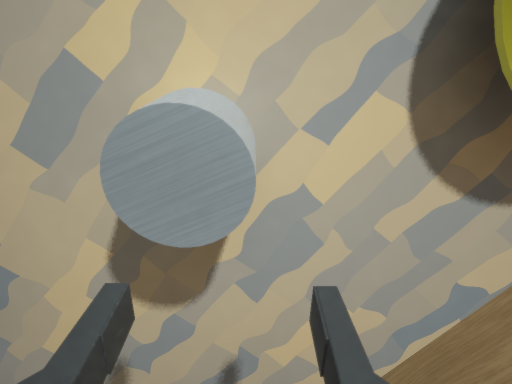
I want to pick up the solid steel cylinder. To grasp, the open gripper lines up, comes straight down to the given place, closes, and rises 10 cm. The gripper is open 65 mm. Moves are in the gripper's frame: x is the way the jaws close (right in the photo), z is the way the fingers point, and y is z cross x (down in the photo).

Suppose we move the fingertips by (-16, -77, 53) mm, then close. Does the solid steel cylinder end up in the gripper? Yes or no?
No
